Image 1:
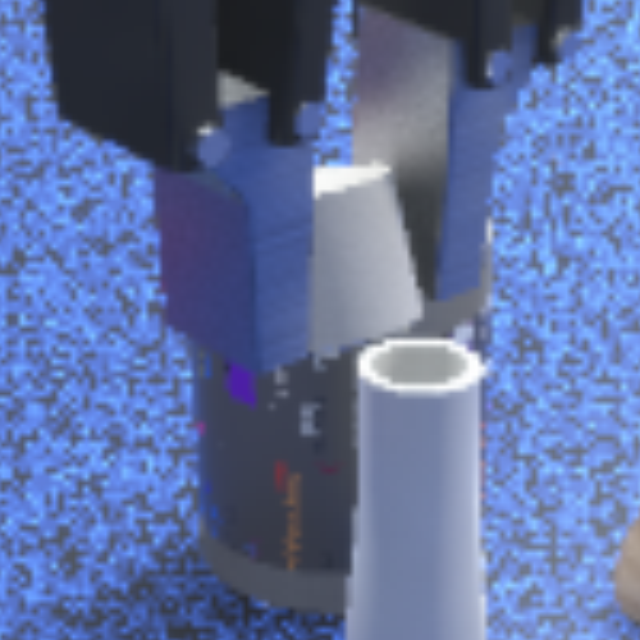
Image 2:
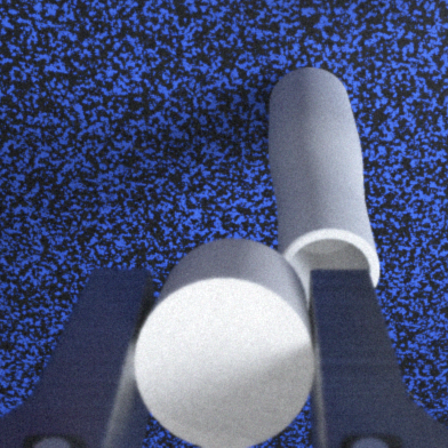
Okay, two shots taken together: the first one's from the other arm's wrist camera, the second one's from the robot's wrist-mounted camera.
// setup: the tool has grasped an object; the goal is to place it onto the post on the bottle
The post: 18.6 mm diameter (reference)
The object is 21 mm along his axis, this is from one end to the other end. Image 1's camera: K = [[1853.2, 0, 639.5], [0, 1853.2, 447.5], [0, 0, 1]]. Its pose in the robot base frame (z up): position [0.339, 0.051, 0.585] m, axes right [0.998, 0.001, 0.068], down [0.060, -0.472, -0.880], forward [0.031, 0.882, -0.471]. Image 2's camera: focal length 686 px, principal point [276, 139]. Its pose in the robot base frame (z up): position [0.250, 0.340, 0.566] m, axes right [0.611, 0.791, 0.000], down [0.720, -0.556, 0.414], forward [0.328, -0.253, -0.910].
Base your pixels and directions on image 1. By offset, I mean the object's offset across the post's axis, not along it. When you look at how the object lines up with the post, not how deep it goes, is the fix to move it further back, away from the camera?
Yes
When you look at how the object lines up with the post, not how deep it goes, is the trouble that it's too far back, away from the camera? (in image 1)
No
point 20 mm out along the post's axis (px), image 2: [337, 350]
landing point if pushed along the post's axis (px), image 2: [237, 271]
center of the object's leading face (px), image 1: [337, 331]
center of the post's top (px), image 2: [328, 273]
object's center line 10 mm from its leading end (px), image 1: [321, 262]
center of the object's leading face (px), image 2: [234, 309]
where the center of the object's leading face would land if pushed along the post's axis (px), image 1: [337, 398]
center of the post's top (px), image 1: [420, 364]
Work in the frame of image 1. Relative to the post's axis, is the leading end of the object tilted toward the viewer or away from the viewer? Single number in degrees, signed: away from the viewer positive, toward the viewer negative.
-12
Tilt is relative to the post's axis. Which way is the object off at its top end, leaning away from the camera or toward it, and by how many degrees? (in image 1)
Away from the camera, 12°
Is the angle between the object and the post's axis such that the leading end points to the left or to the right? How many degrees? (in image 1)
right, 12 degrees
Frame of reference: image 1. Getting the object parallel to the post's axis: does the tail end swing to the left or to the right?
right
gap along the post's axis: 10.6 mm
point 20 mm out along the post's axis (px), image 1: [421, 239]
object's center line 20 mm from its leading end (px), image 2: [225, 362]
